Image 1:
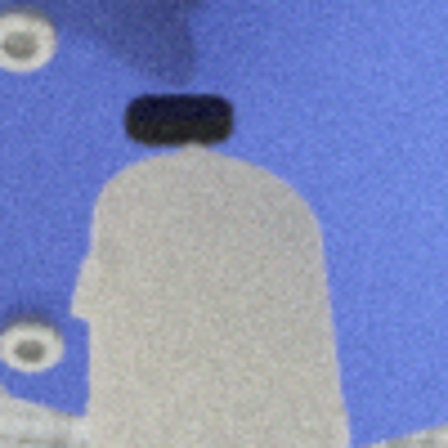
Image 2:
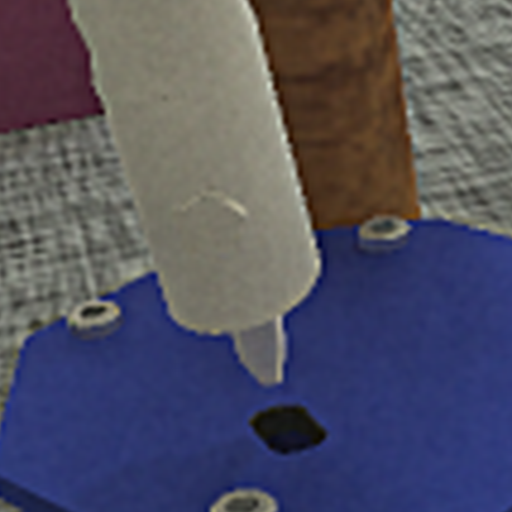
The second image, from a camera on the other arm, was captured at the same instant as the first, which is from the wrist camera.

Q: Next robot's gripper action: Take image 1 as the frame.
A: Swing the gripped fitting's rear end 8° away from the camera, pivoting on its leading end. Twist it 22° counterclockwise, as seen from its rear end. Shift the gripped fitting 0.0021 m left. Then guide it straight in.
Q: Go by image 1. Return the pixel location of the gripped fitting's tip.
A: [204, 160]
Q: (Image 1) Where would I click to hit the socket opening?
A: [179, 120]
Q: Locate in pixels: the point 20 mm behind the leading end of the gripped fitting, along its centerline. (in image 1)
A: [210, 288]
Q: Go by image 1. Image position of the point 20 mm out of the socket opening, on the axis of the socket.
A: [185, 266]
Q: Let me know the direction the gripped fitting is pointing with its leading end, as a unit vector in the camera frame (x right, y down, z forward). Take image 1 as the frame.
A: [0.00, -0.48, 0.88]
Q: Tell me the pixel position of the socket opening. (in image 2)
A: [287, 427]
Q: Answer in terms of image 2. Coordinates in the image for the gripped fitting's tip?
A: [271, 373]
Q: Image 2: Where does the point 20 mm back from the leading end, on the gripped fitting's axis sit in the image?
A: [223, 213]
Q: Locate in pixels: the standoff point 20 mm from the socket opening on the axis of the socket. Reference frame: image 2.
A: [262, 262]
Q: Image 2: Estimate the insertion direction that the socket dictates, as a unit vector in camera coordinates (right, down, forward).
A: [0.06, 0.86, 0.50]
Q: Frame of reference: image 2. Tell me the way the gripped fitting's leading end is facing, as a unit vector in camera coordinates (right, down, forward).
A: [0.17, 0.81, 0.56]
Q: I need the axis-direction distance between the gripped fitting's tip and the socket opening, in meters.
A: 0.0059
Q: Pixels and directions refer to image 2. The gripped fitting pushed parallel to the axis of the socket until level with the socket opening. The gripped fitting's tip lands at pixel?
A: [278, 420]
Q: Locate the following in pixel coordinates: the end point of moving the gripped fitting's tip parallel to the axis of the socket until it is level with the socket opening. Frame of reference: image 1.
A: [202, 119]
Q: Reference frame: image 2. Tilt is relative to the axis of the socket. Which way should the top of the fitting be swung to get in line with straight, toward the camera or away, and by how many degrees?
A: Away from the camera, 3°
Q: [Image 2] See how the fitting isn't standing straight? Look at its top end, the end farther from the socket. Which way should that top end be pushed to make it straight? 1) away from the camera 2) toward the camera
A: 1
